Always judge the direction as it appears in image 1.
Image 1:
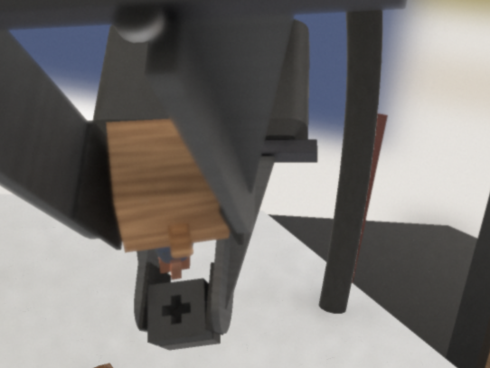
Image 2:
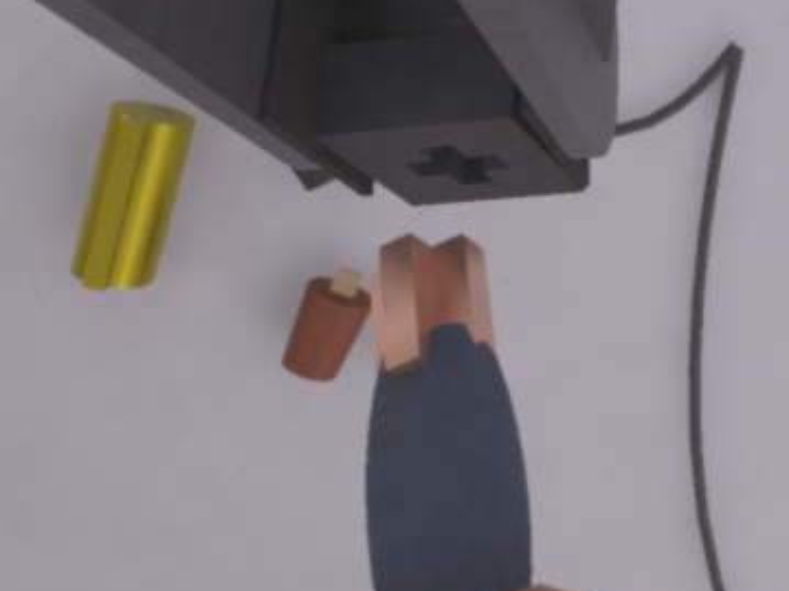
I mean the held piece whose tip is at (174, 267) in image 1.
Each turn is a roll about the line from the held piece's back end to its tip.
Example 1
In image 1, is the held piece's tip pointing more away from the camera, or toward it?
away

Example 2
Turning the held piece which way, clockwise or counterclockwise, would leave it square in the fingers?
clockwise

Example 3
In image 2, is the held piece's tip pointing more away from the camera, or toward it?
away

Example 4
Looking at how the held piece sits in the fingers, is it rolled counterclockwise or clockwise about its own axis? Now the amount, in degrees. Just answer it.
counterclockwise, 16°
